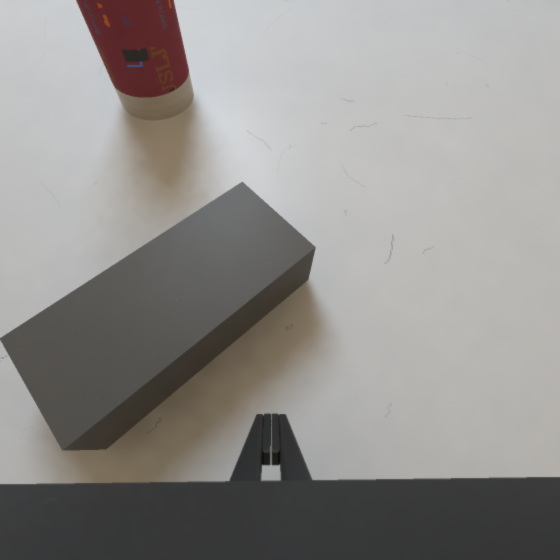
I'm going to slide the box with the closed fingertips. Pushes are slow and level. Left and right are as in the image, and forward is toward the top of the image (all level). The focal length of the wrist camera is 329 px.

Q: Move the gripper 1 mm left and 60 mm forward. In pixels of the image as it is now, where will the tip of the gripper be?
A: (270, 260)

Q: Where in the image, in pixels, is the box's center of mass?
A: (180, 304)

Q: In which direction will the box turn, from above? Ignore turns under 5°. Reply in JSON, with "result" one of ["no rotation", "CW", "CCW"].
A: {"result": "CCW"}

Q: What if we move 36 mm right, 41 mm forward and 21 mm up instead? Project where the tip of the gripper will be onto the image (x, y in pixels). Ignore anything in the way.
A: (382, 278)

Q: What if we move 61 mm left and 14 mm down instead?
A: (101, 421)

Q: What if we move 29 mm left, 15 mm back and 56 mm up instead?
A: (77, 501)

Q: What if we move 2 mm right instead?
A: (278, 419)

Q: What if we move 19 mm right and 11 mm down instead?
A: (323, 421)
